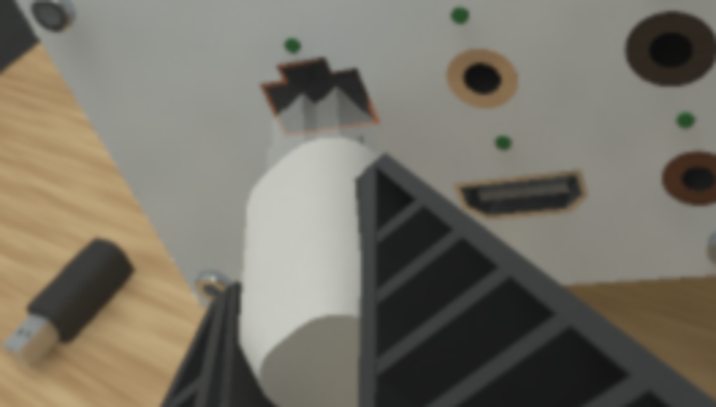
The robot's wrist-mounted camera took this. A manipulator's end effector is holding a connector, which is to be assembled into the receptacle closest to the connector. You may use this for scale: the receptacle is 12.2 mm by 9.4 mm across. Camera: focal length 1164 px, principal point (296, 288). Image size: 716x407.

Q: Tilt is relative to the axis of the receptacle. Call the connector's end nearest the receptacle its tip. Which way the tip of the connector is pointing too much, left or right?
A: It points too much to the left.
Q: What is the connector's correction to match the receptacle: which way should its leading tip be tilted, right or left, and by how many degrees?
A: Right, 12 degrees
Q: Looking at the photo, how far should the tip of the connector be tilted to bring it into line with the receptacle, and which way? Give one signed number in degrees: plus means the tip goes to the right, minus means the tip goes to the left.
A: 12°
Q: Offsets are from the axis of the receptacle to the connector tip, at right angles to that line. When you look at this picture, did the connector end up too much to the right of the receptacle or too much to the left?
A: right
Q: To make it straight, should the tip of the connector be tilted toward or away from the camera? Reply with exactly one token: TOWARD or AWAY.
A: TOWARD
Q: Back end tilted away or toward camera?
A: toward
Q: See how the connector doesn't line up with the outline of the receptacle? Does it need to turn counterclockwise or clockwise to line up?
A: clockwise
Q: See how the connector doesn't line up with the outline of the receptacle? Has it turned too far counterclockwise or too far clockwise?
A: counterclockwise
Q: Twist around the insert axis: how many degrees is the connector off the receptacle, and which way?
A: 24°, counterclockwise
